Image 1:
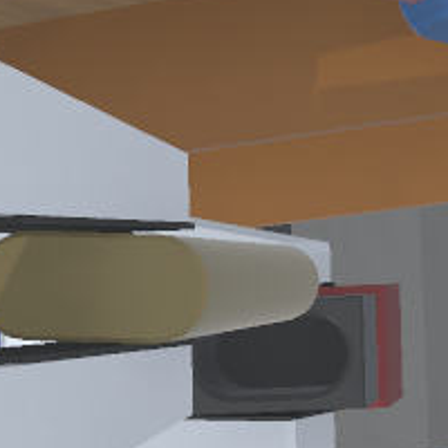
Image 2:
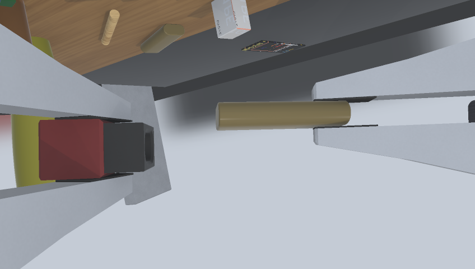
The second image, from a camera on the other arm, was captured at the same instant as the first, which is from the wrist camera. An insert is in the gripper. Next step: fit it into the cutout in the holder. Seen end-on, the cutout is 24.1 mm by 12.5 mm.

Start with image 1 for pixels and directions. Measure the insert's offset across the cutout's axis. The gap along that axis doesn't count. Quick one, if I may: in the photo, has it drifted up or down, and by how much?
Up, 12.0 mm
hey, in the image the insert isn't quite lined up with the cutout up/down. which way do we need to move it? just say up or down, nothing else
down
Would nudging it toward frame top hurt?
Yes
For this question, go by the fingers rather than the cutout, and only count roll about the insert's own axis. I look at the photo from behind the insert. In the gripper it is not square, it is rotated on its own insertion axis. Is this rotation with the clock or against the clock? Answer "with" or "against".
with
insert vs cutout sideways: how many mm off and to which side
2.0 mm, right
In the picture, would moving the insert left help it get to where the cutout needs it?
Yes
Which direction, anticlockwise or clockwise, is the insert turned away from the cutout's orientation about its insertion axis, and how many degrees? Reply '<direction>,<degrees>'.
clockwise,4
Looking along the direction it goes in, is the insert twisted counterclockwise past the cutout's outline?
No.
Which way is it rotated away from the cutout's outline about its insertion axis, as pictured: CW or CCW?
CW
